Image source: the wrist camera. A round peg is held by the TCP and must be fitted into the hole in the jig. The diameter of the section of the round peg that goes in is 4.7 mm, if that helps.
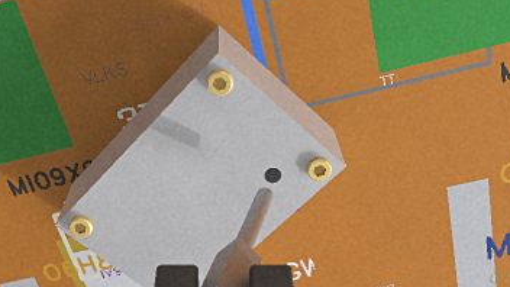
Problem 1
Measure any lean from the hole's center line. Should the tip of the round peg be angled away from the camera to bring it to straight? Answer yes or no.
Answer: no

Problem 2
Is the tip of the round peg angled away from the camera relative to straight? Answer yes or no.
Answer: yes

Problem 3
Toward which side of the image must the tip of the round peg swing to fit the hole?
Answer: Left

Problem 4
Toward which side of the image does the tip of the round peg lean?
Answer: Right

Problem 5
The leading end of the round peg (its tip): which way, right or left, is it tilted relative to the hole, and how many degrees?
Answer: Right, 14°

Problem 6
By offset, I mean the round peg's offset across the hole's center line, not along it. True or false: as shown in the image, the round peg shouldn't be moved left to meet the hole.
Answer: True

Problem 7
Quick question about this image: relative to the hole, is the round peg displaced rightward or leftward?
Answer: It's displaced leftward.
